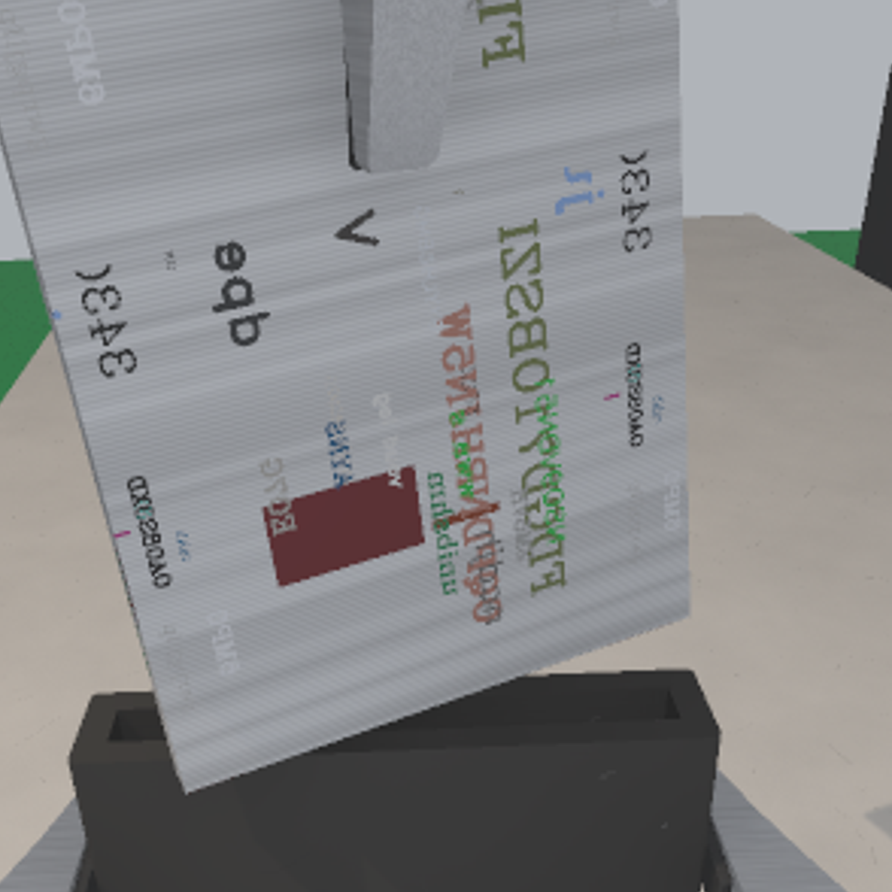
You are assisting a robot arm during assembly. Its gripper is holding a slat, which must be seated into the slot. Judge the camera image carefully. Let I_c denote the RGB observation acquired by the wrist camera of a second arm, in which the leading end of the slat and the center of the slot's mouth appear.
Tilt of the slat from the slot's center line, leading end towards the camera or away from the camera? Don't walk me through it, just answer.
Towards

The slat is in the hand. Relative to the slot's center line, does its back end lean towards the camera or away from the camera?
Away

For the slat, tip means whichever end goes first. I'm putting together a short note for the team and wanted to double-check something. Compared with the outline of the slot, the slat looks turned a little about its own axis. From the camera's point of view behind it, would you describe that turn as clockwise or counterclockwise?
Counterclockwise

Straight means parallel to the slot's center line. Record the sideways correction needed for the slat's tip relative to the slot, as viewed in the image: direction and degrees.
Left, 5.8°

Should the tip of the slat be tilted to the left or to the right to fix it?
The tip should be tilted to the left.

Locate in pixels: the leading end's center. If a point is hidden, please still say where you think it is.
(446, 691)

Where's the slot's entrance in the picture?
(392, 714)

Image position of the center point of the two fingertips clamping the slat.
(370, 160)

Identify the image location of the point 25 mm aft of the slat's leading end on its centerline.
(417, 477)

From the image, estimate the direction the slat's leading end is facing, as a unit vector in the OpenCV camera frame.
[0.14, 0.87, 0.47]

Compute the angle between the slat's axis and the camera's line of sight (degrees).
58.5

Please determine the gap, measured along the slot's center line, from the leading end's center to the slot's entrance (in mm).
2.6

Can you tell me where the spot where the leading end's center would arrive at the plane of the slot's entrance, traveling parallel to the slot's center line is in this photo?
(447, 711)

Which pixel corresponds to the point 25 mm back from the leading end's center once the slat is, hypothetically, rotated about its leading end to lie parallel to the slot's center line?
(443, 478)
